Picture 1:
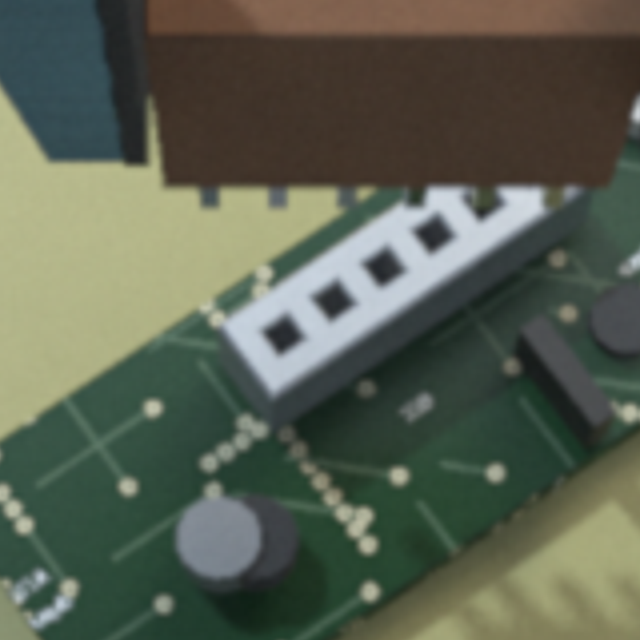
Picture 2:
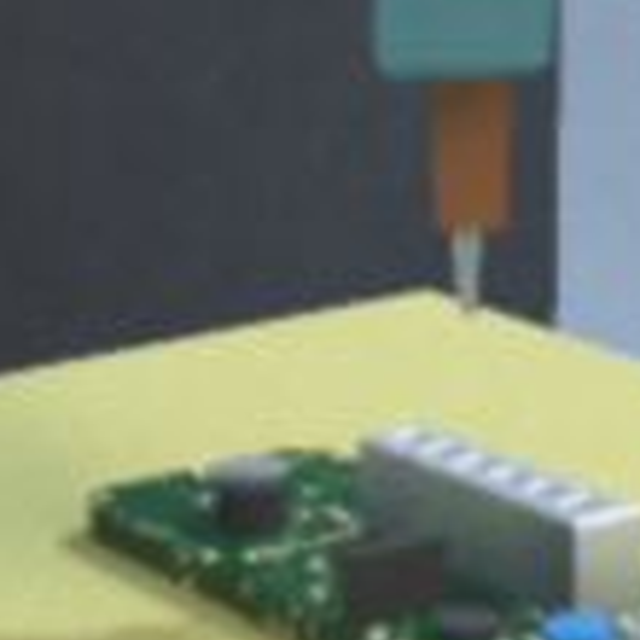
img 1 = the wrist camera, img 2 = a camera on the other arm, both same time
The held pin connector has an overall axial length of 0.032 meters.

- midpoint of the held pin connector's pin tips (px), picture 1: (380, 198)
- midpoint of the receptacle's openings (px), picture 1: (409, 250)
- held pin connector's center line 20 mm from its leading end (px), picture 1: (392, 78)
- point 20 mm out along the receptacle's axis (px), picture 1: (422, 149)
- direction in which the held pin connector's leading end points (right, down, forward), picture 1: [0.00, 0.21, 0.98]
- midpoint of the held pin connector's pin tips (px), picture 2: (465, 278)
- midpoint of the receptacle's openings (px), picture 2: (496, 469)
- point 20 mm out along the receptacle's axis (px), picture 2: (498, 262)
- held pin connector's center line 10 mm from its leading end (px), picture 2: (466, 174)
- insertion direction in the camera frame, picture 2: [0.08, 0.94, 0.32]
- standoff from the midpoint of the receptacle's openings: 17.7 mm
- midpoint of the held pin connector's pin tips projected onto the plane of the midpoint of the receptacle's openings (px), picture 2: (463, 459)
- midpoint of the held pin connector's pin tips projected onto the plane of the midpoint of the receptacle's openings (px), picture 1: (372, 283)
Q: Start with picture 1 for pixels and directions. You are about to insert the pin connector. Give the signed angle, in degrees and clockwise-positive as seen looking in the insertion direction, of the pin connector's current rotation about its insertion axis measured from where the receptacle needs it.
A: +35°
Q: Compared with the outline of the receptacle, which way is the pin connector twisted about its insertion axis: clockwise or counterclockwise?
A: It's twisted clockwise.
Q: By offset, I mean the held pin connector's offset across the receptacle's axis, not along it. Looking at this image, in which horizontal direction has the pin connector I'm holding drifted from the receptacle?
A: To the left.
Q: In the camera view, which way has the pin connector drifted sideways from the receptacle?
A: To the left
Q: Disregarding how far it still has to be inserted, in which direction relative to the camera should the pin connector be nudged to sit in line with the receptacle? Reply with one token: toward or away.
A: away
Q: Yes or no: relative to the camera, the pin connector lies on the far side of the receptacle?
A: No
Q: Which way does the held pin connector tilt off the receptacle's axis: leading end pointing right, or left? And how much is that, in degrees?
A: 0 deg
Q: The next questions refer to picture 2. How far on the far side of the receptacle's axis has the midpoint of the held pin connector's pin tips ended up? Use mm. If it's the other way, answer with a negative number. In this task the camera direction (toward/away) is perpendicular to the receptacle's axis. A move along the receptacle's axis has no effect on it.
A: 2.9
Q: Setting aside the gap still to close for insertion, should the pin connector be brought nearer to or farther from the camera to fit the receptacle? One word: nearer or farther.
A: nearer
